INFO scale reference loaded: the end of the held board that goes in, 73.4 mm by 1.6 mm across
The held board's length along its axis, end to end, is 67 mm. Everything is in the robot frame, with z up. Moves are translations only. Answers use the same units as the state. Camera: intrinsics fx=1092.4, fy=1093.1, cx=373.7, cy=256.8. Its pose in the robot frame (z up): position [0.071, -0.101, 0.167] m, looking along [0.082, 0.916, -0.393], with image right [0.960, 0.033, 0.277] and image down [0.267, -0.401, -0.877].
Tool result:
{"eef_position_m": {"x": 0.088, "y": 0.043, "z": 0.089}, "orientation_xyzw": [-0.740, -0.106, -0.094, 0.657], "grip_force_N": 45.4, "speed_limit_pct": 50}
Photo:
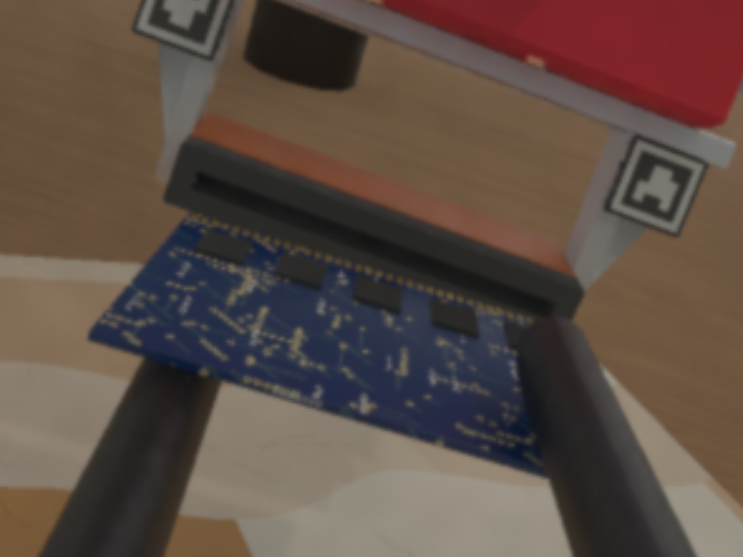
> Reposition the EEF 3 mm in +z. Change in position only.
{"x": 0.000, "y": 0.000, "z": 0.003}

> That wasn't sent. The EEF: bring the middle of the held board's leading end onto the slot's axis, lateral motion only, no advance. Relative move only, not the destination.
{"x": 0.000, "y": 0.000, "z": 0.003}
